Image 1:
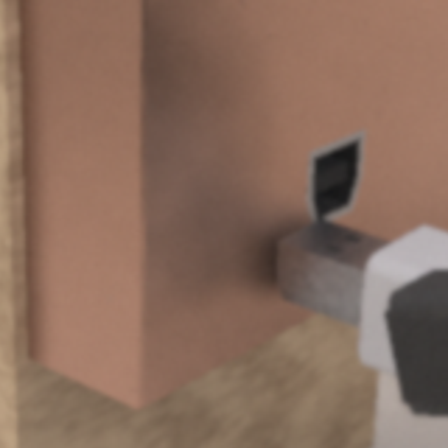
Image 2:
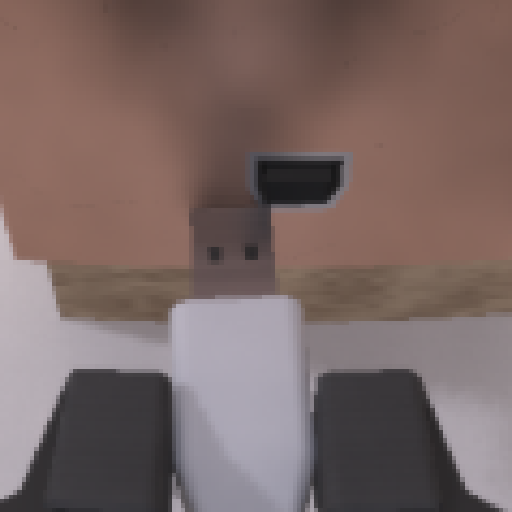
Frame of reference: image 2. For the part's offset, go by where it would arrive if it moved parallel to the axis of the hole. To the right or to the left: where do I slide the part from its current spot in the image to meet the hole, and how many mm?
To the right, 7 mm

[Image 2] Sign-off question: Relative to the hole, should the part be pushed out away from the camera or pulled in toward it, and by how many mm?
In toward the camera, 7 mm

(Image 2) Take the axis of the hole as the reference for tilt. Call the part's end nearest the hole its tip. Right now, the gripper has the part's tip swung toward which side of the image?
Left

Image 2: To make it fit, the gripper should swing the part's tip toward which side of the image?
Right
